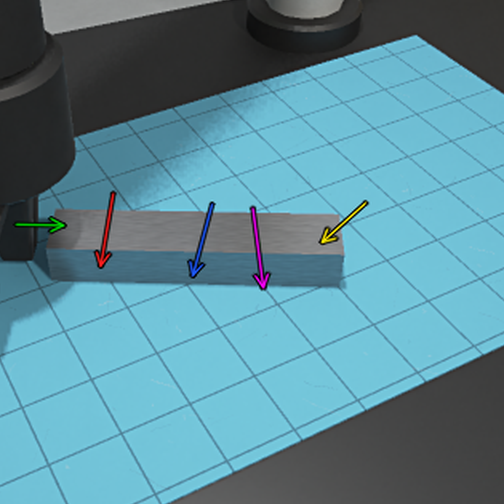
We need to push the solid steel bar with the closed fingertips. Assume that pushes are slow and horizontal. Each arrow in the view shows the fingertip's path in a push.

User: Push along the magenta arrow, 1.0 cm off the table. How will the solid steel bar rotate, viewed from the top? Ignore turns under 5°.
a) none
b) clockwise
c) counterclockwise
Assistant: b
